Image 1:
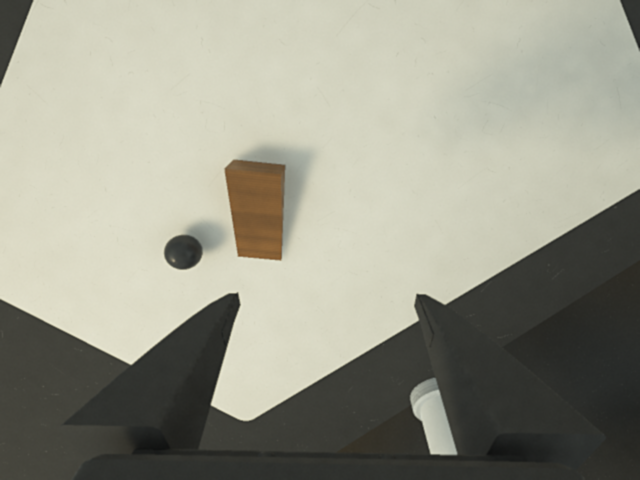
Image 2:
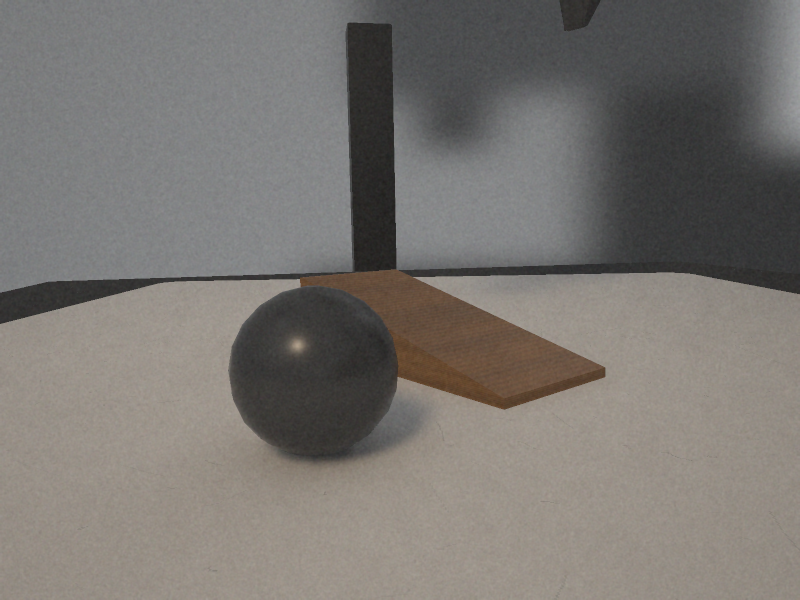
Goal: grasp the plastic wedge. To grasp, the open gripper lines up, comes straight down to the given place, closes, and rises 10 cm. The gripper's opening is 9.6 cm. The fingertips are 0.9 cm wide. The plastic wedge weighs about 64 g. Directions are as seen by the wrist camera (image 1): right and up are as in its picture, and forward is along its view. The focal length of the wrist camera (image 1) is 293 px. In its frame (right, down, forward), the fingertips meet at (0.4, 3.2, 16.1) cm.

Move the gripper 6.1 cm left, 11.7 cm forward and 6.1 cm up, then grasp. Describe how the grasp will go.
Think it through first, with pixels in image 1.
Open fingertips: (209, 209) and (309, 209)
Their height above the table: 0.5 cm
Way in: clear.
The fingers overlap it by 1.4 cm from their tips.
Width at the pads: 4.6 cm
Once gripped, the pads press on it about 5° from head-on.
Weight: about 64 g
Center of mass: (257, 204), 0.7 cm horizontally from the middle of where it's gripped
The pads can hold that.
Answer: It's held firmly, and lifts cleanly.

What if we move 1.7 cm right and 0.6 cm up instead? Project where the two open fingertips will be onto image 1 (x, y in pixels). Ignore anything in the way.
(270, 287) and (445, 288)

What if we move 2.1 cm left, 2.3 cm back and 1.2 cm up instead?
(182, 282) and (385, 283)
